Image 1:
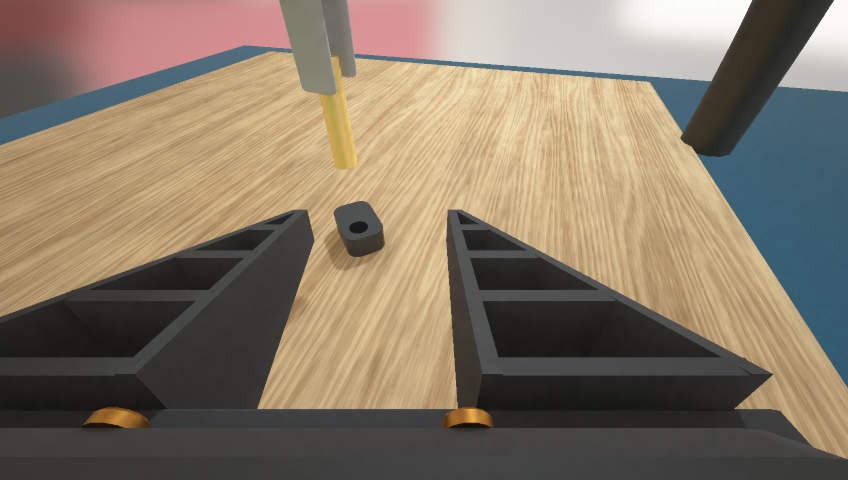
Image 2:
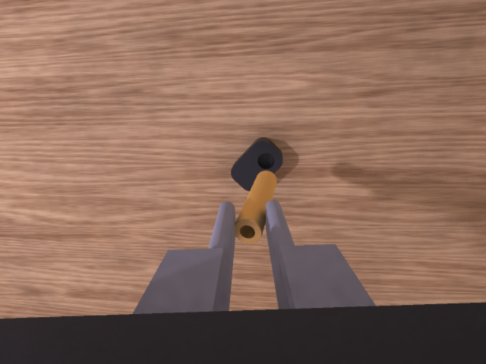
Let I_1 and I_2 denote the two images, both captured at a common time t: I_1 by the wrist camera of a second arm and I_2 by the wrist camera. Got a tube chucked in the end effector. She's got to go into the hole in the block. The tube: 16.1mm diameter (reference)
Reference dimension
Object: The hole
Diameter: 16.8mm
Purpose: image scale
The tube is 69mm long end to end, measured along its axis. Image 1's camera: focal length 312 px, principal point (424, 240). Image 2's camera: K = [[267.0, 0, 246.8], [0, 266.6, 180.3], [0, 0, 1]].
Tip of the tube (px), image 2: (266, 180)
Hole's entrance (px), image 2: (266, 161)
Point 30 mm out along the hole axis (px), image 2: (264, 170)
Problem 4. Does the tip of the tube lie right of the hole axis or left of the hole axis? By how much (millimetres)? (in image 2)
2.5 mm right
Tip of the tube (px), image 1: (346, 165)
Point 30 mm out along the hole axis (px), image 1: (353, 199)
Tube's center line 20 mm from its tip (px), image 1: (340, 137)
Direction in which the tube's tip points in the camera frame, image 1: [0.05, 0.82, 0.57]
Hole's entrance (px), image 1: (358, 227)
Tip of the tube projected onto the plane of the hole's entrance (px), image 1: (358, 229)
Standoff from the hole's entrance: 62.5 mm
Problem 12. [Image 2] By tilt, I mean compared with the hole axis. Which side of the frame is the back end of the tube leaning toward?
Left
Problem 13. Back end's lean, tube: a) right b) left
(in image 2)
b
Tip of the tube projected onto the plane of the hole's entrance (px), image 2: (268, 159)
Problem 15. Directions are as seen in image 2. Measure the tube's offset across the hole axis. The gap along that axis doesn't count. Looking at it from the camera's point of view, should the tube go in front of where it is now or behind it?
behind
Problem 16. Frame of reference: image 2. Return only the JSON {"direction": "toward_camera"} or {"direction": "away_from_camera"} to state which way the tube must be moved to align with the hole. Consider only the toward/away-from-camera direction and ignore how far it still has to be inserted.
{"direction": "away_from_camera"}
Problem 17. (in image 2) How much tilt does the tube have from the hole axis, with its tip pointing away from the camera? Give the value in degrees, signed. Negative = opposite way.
-6
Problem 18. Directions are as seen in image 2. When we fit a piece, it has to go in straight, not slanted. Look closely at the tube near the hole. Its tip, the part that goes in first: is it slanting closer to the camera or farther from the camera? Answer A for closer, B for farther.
A
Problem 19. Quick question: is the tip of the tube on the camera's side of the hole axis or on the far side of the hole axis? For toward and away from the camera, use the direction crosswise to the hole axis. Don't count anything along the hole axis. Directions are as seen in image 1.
Camera's side
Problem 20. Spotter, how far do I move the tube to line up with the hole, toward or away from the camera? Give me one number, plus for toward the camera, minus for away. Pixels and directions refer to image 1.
-3.2 mm
